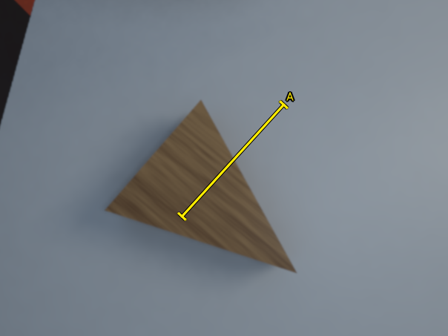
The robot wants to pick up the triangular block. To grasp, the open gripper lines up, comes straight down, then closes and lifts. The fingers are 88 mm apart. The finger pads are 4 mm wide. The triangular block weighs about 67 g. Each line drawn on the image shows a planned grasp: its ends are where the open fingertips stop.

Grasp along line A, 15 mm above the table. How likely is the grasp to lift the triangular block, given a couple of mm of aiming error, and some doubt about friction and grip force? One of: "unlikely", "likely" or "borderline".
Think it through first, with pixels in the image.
Open fingertips: (182, 216) and (283, 104)
Way in: a finger hits the triangular block at (179, 220).
Answer: unlikely
